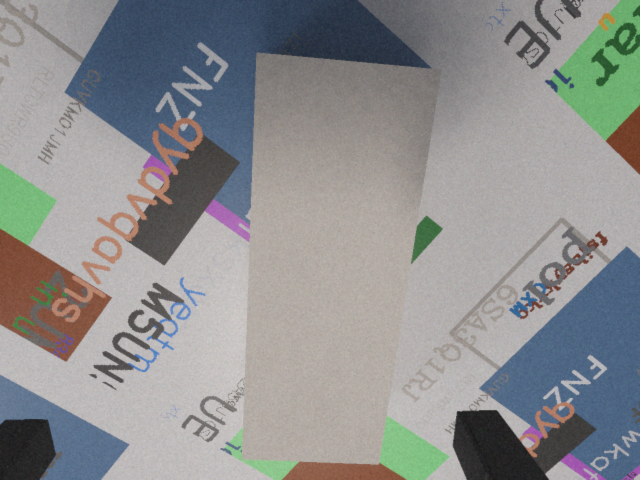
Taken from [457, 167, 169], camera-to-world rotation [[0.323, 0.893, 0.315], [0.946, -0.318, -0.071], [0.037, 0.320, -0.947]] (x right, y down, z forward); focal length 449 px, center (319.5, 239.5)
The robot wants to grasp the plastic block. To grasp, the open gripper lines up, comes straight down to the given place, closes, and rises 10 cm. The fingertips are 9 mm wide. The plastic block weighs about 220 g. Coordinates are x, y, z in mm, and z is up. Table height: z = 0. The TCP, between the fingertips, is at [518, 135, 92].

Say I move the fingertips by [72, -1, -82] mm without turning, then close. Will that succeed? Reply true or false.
true

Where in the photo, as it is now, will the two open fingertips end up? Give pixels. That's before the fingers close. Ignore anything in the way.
[235, 422] and [428, 419]

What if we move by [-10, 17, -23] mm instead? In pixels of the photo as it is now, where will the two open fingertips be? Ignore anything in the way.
[144, 317] and [481, 313]

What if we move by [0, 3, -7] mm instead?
[83, 408] and [458, 401]
